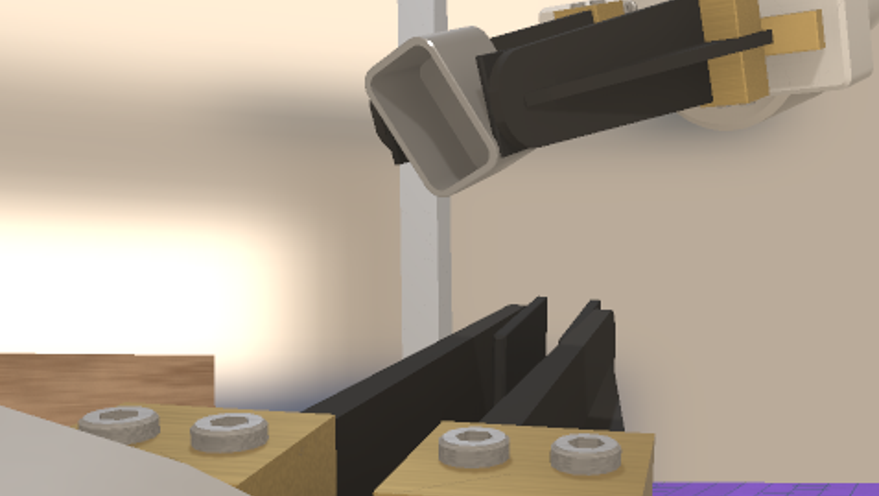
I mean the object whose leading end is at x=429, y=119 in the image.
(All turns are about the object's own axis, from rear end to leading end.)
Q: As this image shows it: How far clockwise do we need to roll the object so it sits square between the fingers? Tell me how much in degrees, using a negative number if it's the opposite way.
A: +22
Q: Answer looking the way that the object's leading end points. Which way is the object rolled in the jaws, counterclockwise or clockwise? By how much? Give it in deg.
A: 22 deg clockwise
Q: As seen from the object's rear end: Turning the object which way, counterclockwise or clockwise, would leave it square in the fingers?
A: Counterclockwise
